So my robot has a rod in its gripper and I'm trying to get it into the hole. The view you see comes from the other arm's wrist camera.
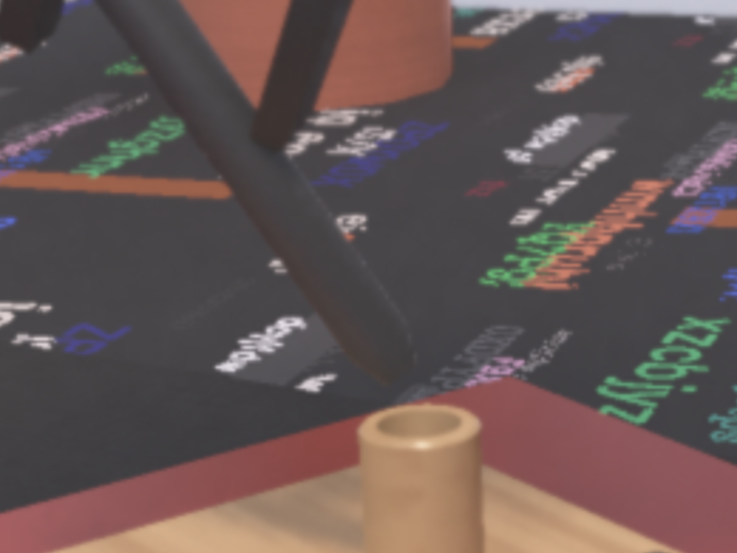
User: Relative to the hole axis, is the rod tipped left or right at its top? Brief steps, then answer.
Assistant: Lower end at (401, 373)
30 mm back along its center line: (227, 126)
If it were straight, that would be at (387, 78)
The difference has a component of 164.3 px left
At about 10.32 px/mm, that's 164.3 / 10.32 = 15.9 mm
Its top leans asin(15.9 / 30) = 32° that way, so its lower end points right
Answer: Left
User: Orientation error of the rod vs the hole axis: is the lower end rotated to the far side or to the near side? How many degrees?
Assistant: 7 degrees to the near side
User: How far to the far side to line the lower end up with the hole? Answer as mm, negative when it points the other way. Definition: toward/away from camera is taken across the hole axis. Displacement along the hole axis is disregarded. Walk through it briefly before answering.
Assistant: Lower end at (401, 373), hole at (419, 423)
Gap along the axis ≈ 2.2 mm
Pushed straight in, it lands at (402, 393)
Its miss has a component of 30.4 px to the far side
Scale that way ≈ 3.36 px/mm
Offset = 30.4 / 3.36 = 9.0 mm
Answer: -9.0
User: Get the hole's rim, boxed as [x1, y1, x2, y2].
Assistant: [376, 409, 462, 438]
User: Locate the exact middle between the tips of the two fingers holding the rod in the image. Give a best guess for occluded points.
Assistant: (150, 86)
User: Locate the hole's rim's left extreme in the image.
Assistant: (376, 425)
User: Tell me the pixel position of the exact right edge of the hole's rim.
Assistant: (462, 421)
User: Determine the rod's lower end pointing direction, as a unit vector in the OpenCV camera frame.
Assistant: [0.56, 0.82, 0.14]
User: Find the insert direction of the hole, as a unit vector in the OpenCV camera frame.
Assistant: [0.02, 0.97, 0.23]
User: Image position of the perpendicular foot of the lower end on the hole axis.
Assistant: (418, 402)
